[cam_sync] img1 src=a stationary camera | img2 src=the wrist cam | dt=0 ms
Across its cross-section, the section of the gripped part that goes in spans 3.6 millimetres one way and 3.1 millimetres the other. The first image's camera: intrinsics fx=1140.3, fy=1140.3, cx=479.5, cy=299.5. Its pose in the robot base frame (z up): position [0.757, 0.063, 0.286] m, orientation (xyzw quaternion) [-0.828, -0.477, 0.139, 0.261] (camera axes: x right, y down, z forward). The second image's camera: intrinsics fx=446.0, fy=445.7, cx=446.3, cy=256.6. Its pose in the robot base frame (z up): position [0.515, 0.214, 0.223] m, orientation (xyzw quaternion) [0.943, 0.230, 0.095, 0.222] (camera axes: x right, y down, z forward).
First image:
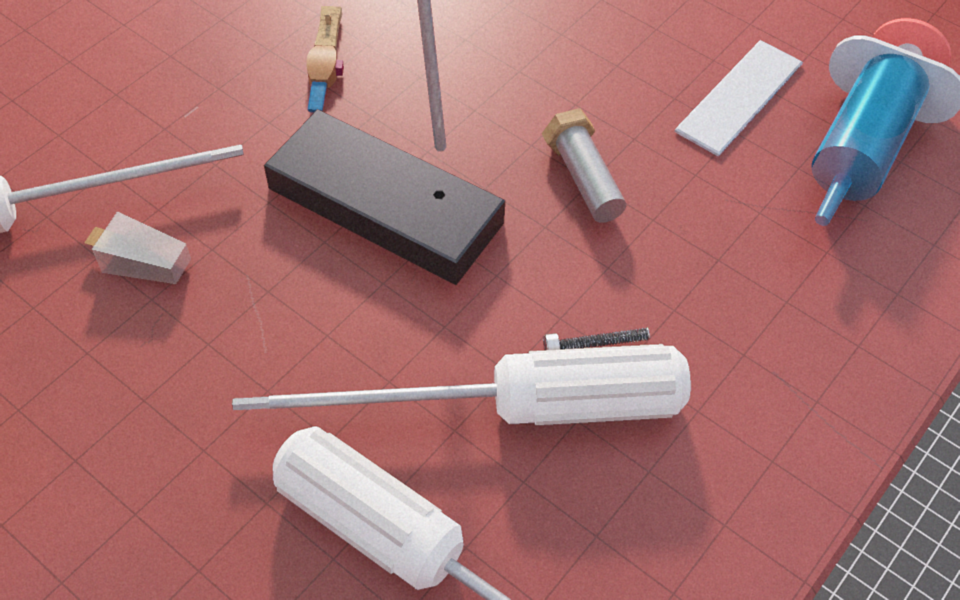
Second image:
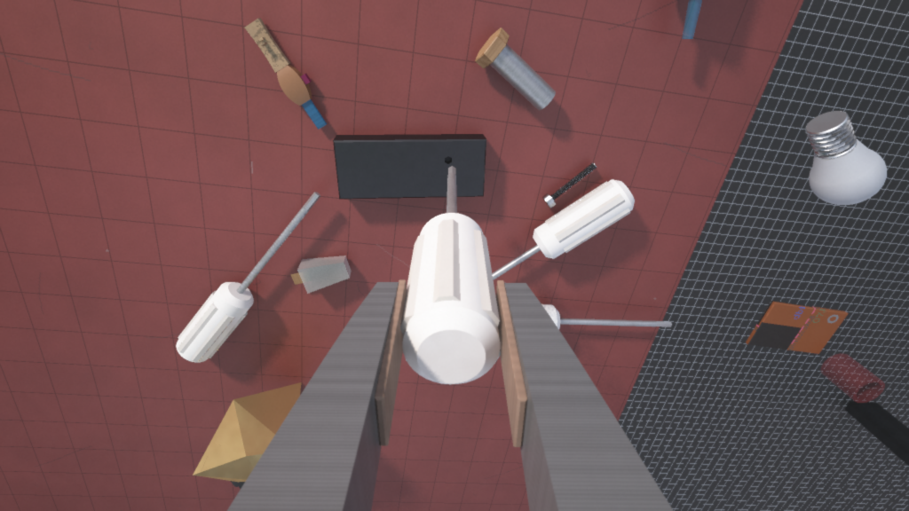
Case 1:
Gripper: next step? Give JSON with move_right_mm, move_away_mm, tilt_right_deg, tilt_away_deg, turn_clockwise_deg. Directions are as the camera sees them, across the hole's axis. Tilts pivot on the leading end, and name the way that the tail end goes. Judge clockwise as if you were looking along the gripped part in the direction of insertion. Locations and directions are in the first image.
{"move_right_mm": -0.7, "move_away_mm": -1.1, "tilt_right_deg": 4, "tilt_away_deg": -3, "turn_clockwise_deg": -1}
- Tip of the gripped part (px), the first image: [440, 148]
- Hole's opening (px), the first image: [439, 194]
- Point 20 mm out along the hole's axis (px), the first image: [438, 151]
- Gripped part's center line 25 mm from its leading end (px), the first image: [433, 84]
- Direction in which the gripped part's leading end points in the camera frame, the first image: [0.05, 0.61, 0.79]
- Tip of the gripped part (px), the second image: [452, 169]
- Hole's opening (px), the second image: [448, 160]
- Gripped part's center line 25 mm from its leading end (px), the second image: [451, 187]
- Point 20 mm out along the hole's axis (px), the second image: [451, 172]
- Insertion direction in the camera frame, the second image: [-0.08, -0.46, 0.88]
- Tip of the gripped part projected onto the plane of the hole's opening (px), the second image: [448, 157]
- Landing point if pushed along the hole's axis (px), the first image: [441, 192]

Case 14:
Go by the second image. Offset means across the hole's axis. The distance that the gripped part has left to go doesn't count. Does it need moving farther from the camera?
Yes.

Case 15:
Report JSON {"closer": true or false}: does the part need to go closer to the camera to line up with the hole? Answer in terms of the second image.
{"closer": false}
